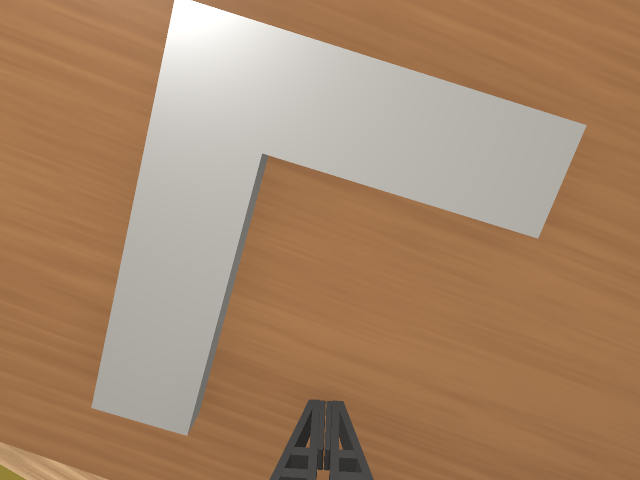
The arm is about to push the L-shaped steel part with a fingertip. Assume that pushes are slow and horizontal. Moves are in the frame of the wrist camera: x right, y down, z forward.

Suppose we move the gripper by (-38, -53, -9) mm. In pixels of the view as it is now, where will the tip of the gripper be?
(184, 230)

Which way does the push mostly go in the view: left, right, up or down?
up

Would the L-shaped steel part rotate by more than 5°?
Yes

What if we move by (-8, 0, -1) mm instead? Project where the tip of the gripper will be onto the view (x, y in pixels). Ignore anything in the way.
(298, 413)
